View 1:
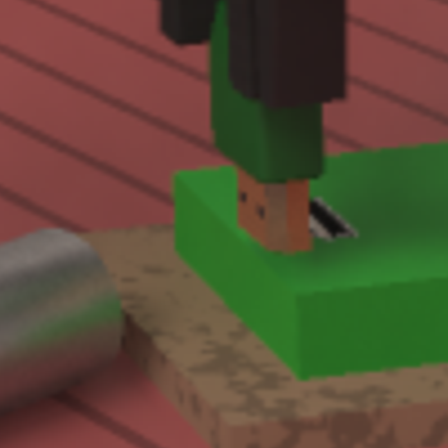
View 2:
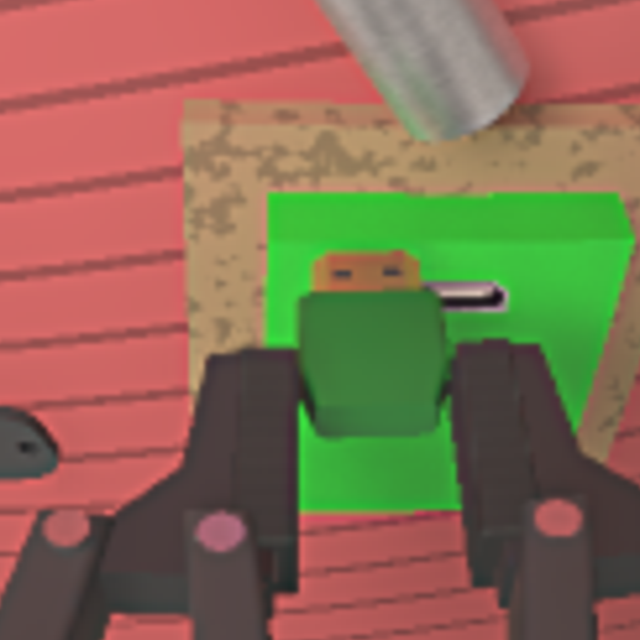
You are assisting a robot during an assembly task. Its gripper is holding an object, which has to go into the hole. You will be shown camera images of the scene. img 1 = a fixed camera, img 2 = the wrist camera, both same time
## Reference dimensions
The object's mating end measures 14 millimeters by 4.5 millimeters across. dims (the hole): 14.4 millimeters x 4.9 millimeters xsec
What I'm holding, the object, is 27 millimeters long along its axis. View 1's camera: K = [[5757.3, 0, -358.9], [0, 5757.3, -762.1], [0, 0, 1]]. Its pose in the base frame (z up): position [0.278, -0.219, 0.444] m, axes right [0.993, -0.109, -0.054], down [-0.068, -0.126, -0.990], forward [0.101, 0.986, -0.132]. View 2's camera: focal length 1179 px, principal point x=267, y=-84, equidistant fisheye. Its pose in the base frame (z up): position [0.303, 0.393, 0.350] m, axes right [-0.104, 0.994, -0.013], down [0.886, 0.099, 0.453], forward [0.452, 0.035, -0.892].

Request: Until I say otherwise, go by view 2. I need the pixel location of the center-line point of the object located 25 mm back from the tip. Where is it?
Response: x=375, y=408

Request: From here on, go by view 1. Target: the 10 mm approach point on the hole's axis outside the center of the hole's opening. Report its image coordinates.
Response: x=311, y=137

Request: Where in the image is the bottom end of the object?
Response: x=271, y=237

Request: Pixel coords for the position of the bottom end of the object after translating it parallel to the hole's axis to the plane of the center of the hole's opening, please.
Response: x=272, y=260

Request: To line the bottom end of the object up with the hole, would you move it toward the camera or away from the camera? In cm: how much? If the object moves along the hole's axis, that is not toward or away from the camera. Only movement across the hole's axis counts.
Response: Away, 1.51 cm

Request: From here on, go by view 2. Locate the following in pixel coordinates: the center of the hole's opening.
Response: x=452, y=296

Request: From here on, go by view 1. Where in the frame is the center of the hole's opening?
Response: x=314, y=219

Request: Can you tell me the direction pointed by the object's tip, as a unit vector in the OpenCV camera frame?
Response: [0.05, 0.99, 0.13]

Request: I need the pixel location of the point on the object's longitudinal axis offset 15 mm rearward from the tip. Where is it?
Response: x=266, y=111

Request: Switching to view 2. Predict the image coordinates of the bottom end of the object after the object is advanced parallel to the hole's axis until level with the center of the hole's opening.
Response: x=363, y=248

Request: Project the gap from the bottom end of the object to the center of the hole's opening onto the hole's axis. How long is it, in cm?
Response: 0.28 cm

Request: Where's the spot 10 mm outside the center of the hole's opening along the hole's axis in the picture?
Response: x=460, y=348

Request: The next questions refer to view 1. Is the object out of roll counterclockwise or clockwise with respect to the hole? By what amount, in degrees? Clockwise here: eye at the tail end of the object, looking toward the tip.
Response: Counterclockwise, 3°

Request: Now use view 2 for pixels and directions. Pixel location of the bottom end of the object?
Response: x=365, y=262

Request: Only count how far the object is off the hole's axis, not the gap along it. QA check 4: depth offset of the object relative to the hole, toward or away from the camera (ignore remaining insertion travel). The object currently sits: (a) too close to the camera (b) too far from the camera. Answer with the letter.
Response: a

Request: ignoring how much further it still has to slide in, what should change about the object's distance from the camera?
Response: make it farther
